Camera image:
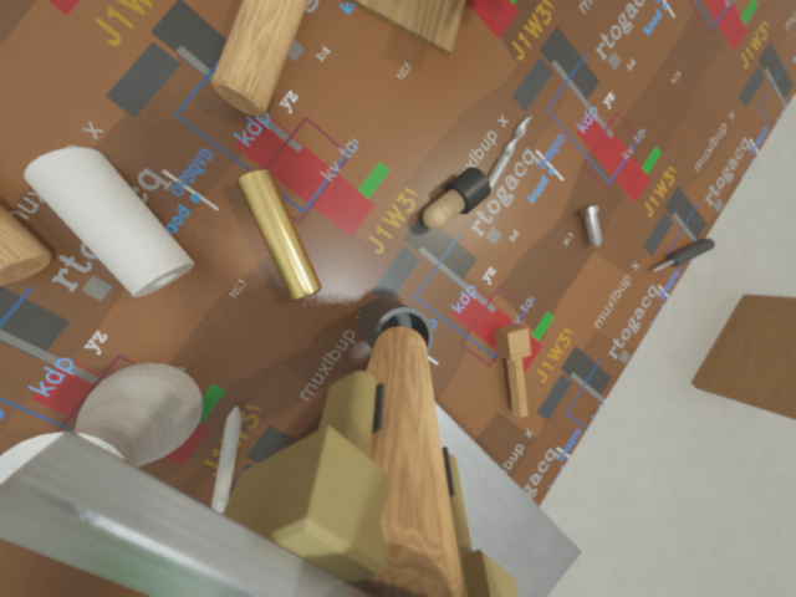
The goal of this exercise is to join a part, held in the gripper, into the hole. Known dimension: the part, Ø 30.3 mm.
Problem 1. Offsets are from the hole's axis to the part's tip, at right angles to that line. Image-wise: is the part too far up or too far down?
Too far down

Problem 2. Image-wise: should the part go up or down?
Up

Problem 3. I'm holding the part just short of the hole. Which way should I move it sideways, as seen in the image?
Right.

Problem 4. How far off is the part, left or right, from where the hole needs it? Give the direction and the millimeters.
4 mm left

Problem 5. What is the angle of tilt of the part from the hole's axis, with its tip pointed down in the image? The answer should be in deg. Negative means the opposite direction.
-5

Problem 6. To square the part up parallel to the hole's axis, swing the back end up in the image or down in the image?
Up

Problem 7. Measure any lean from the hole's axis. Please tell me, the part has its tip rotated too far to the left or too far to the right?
Too far to the right.

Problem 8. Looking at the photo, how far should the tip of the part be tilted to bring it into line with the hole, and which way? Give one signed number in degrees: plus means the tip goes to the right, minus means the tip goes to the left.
-18°

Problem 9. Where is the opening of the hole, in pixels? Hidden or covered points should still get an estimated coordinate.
[404, 338]

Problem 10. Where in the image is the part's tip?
[400, 350]

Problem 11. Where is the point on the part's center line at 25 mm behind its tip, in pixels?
[398, 368]

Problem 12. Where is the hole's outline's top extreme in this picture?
[404, 312]

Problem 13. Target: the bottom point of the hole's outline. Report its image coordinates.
[404, 364]

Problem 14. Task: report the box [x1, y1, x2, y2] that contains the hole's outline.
[378, 312, 429, 364]

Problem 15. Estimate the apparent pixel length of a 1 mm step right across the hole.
1.6

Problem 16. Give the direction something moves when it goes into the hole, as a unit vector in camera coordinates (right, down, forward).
[-0.28, -0.10, 0.95]

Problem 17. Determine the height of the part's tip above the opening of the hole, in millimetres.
7

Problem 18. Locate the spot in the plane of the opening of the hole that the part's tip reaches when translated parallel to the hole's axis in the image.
[397, 347]
